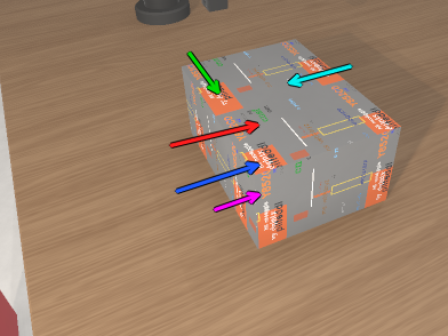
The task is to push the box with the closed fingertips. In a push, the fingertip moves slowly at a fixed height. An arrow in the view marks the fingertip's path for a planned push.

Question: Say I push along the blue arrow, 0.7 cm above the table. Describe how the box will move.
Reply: It slides along with almost no turn.
